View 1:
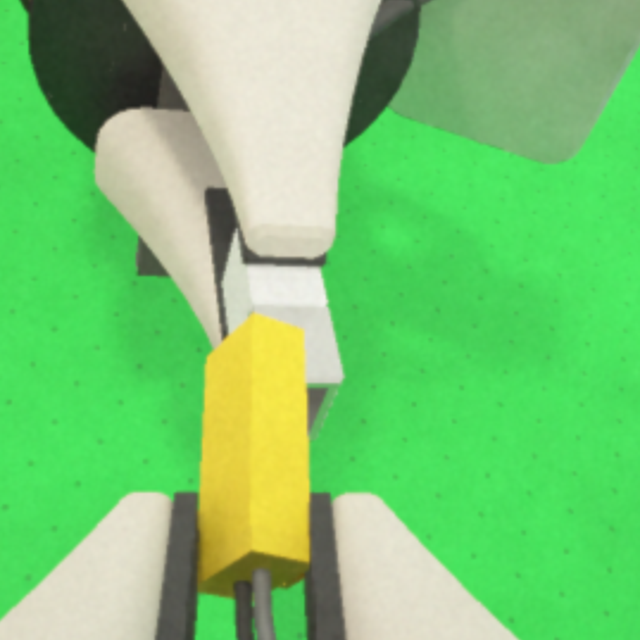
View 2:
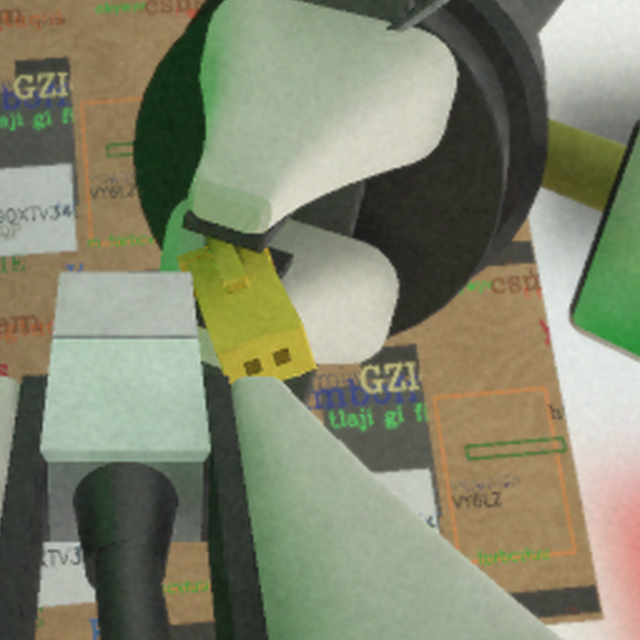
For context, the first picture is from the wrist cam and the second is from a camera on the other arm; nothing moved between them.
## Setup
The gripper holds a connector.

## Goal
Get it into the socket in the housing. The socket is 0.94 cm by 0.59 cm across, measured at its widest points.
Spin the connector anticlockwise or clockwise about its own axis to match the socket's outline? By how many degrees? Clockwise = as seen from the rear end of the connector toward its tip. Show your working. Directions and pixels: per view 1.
Across its tip, its midline runs from (229, 333) to (279, 349)
Matched to the socket, that would run from (225, 338) to (282, 344)
So it's rolled about 19° clockwise
So: anticlockwise, 19°
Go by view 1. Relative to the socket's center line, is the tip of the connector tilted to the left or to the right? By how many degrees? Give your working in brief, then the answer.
Tip at (254, 341)
20 mm back along its center line: (252, 548)
If it were straight, that would be at (284, 539)
The difference has a component of 33.7 px to the left
At about 12.35 px/mm, that's 33.7 / 12.35 = 2.7 mm
Its rear end leans asin(2.7 / 20) = 8° that way, so its tip points to the right
So: right, 8°
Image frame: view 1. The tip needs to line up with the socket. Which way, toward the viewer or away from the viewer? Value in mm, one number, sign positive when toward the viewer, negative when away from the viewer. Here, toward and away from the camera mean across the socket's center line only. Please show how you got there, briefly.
View 1: tip at (254, 341), socket at (292, 412)
View 2: tip at (267, 362), socket at (125, 309)
Let g be the gap along the axis, d the offset away from view 1's camera, and s the offset to the right in view 1
s ≈ -2.6 mm
In view 1 it looks -7.2 mm out along the axis: 0.85 g + 0.53 d + 0.01 s = -7.2
In view 2 it looks 14.0 mm across the axis (right is positive): -0.96 d + 0.29 s = 14.0
Solving: g = 1.1 mm, d = -15.4 mm
So: -15.4
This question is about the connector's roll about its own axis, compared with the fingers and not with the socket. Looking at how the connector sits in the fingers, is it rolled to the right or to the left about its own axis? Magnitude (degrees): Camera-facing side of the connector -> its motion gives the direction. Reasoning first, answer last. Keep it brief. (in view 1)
Across its tip, its midline runs from (229, 333) to (279, 349)
Square in the fingers, that would run from (225, 341) to (283, 341)
So it's rolled about 29° to the right
So: right, 29°
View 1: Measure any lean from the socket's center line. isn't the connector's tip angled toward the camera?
yes
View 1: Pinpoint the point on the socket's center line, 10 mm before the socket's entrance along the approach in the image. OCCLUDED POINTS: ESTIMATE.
(306, 497)
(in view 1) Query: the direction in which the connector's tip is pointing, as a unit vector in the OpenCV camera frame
[-0.01, -0.78, 0.62]
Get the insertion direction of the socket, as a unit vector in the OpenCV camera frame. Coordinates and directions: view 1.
[-0.14, -0.73, 0.66]
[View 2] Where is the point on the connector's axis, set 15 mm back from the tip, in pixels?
(237, 291)
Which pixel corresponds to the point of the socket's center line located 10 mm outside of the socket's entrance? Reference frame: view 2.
(125, 253)
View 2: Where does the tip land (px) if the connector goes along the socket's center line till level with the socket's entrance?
(269, 369)
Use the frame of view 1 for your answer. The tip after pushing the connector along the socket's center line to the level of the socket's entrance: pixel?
(253, 331)
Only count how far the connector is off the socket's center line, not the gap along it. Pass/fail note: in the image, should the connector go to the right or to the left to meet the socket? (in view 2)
To the left
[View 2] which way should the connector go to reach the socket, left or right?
left
